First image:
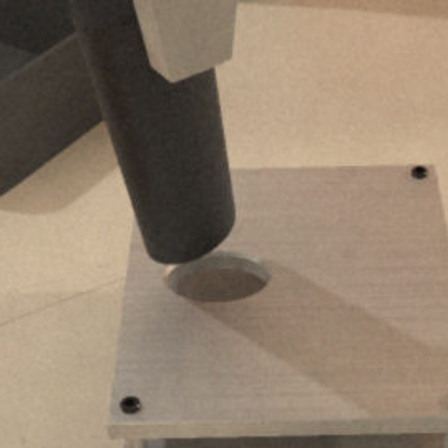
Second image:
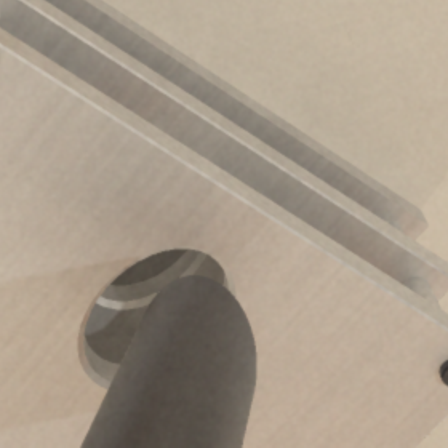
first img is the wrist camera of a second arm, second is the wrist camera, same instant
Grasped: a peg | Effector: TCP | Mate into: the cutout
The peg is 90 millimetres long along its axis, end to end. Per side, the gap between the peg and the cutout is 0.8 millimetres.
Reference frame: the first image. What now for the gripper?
Tilt the peg's back end 3.5 deg to the right and 19.7 deg away from the viewer, pivoting on its tip. Roll it 35.0 deg clockwise, as seen from its back end. Shift the peg 6.0 mm to the right and 2.0 mm toward the viewer. Then push it straight in.
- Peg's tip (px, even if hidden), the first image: (191, 231)
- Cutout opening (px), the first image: (217, 275)
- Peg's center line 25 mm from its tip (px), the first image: (179, 178)
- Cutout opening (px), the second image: (155, 321)
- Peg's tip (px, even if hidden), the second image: (196, 360)
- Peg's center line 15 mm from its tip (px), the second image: (180, 408)
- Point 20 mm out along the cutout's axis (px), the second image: (166, 408)
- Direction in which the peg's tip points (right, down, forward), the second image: [0.26, -0.12, 0.96]
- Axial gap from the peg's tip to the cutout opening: 14.7 mm
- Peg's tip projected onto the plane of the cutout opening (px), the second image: (186, 299)
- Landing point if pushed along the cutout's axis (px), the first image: (195, 273)
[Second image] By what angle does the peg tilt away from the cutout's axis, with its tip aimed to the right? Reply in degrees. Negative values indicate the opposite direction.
13.0
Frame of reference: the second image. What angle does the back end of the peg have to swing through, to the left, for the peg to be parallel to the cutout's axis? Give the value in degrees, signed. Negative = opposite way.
-13.0
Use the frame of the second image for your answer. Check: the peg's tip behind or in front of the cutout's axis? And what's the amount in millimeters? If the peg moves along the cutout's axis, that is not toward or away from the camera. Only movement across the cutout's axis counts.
3.5 mm in front
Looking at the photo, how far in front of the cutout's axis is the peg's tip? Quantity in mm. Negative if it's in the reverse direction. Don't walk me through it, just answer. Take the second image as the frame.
3.5
